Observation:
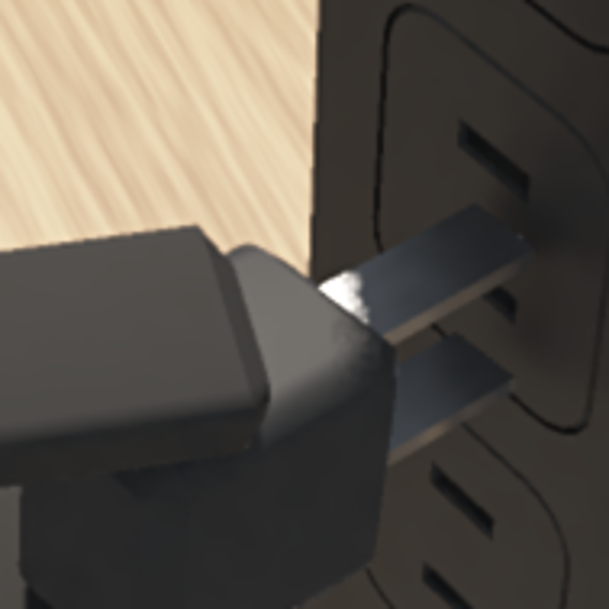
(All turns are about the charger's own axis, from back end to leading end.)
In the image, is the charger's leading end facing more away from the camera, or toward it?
Away
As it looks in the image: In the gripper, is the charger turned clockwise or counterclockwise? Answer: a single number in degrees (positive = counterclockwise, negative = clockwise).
14
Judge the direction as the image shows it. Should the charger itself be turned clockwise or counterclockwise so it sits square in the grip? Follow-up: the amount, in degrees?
Clockwise, 14°
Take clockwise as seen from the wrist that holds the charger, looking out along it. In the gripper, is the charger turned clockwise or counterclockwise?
Counterclockwise
